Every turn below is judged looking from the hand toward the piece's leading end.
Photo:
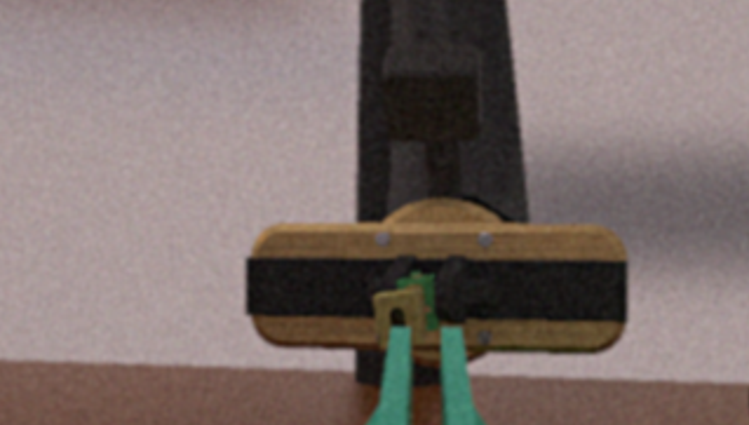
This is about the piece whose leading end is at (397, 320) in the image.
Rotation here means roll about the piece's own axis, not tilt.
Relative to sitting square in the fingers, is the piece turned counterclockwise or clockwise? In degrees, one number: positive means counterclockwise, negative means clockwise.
-8
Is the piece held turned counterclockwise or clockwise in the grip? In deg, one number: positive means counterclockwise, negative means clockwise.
-8
